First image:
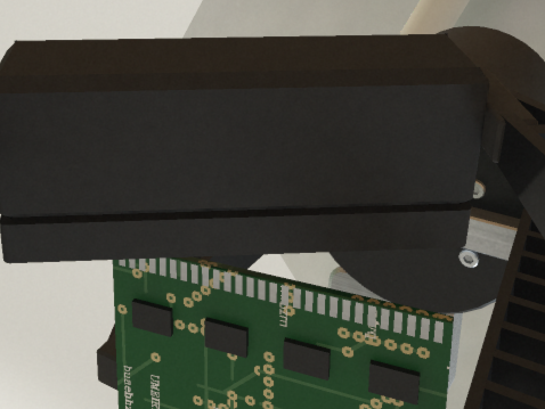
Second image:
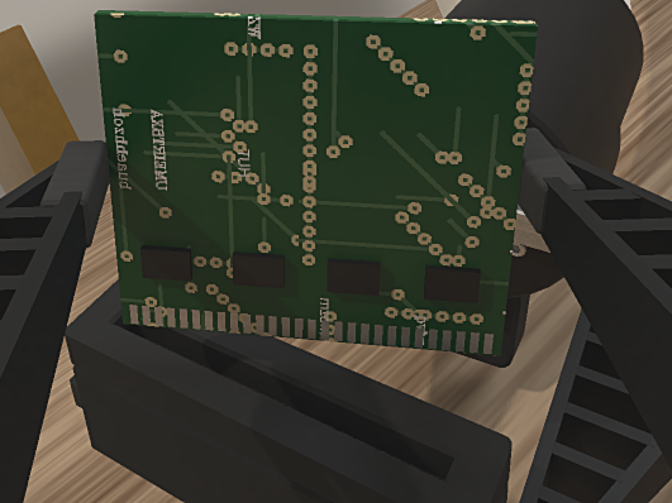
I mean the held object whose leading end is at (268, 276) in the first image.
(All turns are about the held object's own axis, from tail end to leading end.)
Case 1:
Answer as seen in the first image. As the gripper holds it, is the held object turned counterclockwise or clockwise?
Counterclockwise
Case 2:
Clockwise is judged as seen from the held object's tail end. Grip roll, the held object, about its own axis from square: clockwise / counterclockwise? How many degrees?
Clockwise, 9.8°
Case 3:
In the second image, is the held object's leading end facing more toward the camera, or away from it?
Away
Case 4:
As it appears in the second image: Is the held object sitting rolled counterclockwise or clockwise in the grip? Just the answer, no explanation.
Clockwise
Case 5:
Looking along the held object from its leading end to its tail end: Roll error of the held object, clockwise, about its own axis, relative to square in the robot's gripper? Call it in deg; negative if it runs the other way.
-9.8
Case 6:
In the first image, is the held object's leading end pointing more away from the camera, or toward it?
Toward
